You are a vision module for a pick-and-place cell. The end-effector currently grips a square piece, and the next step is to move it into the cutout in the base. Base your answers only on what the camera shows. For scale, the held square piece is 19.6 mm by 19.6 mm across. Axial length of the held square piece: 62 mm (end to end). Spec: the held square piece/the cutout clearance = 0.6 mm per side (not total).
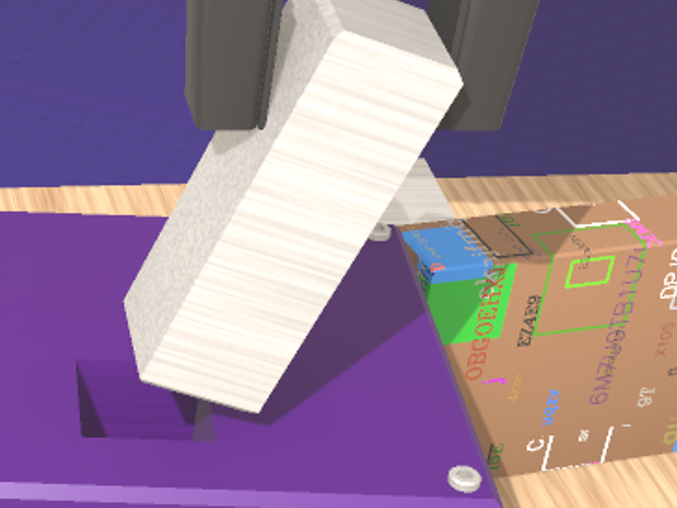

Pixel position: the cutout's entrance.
[143, 398]
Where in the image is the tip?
[186, 361]
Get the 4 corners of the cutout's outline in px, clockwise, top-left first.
[75, 358], [202, 363], [216, 441], [81, 436]
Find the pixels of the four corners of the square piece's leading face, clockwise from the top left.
[128, 313], [226, 342], [246, 411], [142, 382]
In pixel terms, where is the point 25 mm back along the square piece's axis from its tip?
[260, 234]
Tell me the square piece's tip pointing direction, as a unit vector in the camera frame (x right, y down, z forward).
[-0.36, 0.77, 0.52]
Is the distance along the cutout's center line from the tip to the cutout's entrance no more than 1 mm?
no
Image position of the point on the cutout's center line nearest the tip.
[149, 345]
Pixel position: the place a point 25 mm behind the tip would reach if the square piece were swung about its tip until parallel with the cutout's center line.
[203, 221]
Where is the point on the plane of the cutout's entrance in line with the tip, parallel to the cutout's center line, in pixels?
[179, 415]
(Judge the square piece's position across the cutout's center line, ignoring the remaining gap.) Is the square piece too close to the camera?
Yes.
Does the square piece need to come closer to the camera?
No.
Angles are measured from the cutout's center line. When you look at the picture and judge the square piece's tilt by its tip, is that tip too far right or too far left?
The tip is too far left.
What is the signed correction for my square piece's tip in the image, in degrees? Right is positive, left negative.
19.6°
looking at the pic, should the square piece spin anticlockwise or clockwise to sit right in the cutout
clockwise
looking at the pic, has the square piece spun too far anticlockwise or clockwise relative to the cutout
anticlockwise
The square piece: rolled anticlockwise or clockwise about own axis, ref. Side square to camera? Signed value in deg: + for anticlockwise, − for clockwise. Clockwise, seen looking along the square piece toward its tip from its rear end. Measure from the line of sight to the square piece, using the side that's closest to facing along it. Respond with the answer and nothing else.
25.9
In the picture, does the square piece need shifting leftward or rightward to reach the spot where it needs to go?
It needs shifting leftward.
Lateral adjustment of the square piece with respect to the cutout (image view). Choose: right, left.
Left
